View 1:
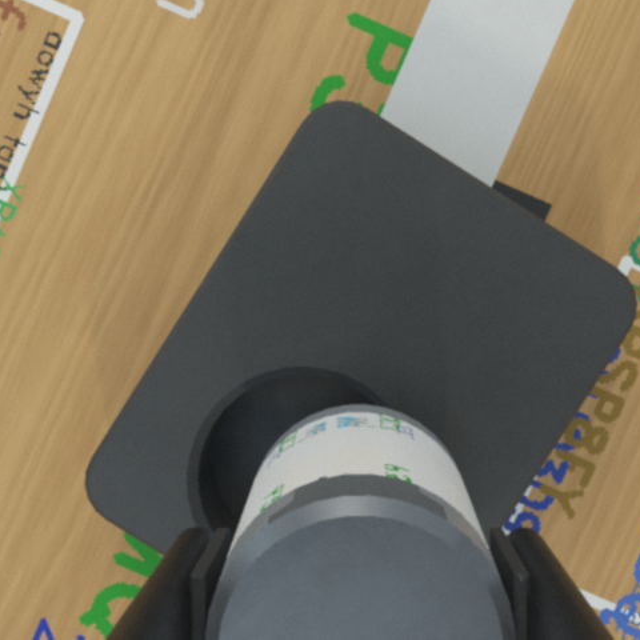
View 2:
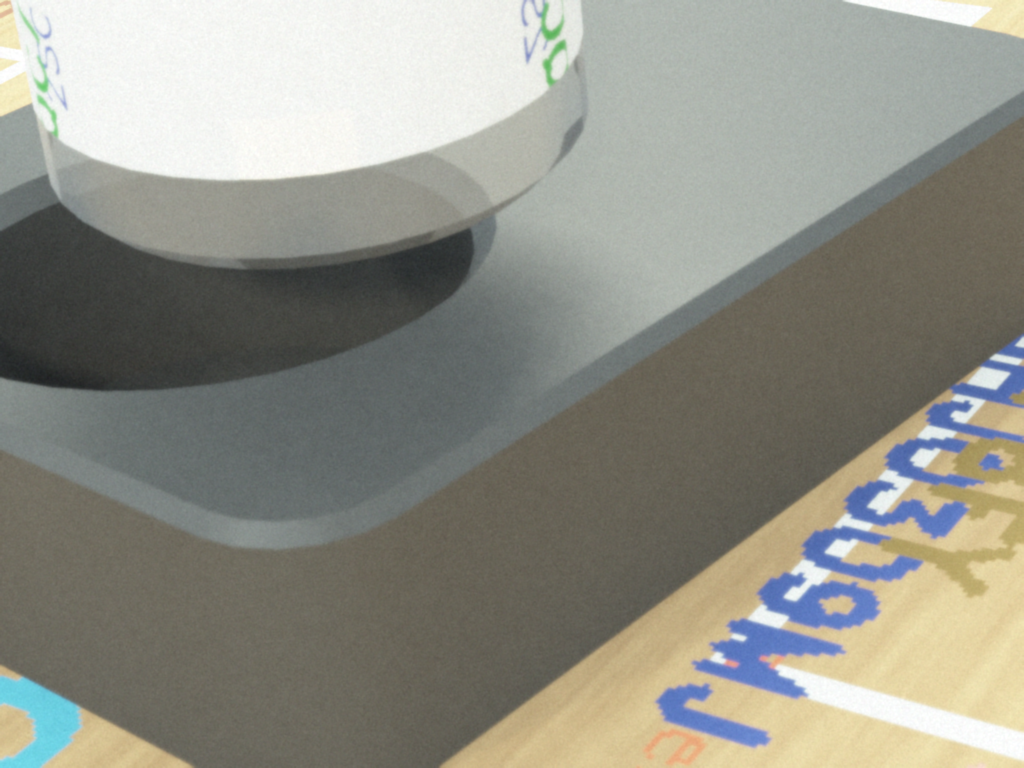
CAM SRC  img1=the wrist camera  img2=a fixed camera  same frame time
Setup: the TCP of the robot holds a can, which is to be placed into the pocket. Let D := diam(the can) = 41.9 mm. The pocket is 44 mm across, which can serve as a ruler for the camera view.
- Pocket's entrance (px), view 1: (301, 481)
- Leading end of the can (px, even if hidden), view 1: (358, 506)
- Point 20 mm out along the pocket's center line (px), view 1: (294, 510)
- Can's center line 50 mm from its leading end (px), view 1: (360, 633)
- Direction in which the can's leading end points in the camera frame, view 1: [-0.01, -0.09, 1.00]
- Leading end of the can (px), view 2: (321, 148)
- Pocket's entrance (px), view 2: (203, 247)
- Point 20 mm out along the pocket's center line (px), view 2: (165, 15)
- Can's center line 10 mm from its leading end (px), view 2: (304, 30)
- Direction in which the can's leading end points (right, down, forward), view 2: [0.09, 0.85, 0.52]
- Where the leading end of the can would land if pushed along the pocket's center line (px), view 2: (336, 259)
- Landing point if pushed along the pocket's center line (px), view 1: (358, 492)
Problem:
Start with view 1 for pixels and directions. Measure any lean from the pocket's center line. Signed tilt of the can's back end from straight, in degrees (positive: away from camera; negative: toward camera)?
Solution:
+3°
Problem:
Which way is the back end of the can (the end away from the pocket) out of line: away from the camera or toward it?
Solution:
Away from the camera
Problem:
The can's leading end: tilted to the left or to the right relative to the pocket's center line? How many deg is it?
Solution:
Left, 1 deg
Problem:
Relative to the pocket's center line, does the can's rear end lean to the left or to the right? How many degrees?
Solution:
Right, 1 deg
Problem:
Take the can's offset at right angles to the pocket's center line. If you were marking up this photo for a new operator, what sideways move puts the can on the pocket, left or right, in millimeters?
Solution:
Left, 12 mm
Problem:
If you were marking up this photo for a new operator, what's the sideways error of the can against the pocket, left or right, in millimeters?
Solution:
Right, 12 mm
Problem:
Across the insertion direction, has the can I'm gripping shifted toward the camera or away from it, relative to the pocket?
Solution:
It has shifted away from the camera.
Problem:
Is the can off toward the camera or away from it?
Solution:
away
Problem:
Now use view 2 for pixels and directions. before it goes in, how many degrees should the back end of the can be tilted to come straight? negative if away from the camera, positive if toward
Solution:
-3°
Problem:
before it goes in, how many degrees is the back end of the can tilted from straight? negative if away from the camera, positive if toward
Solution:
+3°
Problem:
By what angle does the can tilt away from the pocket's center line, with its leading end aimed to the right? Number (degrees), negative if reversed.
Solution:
1
